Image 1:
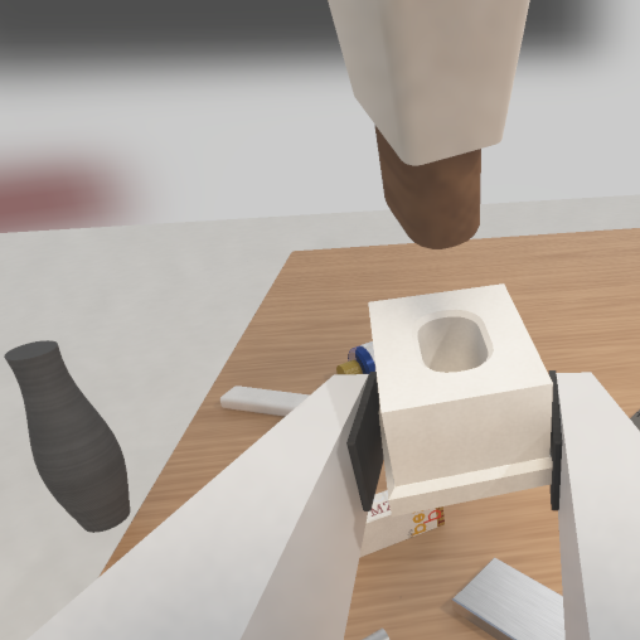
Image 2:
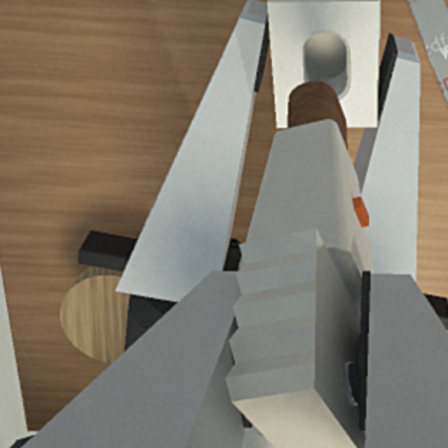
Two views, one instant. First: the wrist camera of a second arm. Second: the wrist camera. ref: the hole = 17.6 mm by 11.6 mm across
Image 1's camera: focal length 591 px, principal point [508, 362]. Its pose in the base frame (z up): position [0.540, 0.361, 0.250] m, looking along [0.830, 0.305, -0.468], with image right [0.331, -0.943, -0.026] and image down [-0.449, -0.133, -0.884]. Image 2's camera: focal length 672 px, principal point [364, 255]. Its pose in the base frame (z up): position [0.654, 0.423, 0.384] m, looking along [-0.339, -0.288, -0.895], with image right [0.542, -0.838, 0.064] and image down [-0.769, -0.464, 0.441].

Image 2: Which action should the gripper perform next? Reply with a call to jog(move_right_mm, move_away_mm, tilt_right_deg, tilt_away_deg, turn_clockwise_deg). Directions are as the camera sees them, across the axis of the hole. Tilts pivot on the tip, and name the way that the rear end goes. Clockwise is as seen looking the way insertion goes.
jog(1.3, -1.2, -1, -16, 16)

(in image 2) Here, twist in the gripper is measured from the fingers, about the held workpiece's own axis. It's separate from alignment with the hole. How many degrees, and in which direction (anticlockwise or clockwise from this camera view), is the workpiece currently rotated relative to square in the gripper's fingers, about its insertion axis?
14.7°, anticlockwise

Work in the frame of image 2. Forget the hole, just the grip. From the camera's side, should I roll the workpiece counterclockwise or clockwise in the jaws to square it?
clockwise

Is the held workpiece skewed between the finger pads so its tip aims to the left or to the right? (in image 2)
Left
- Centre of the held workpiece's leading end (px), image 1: [432, 212]
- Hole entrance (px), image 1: [451, 338]
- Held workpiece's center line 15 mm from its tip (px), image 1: [426, 121]
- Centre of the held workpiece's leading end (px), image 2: [318, 110]
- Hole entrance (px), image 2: [325, 68]
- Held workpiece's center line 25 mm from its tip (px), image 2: [317, 187]
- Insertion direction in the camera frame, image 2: [-0.04, -0.58, 0.81]
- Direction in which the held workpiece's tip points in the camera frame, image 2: [-0.03, -0.79, 0.62]
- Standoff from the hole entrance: 24.5 mm
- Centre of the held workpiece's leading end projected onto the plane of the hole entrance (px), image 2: [319, 72]
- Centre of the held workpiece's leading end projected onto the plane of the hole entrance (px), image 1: [444, 343]
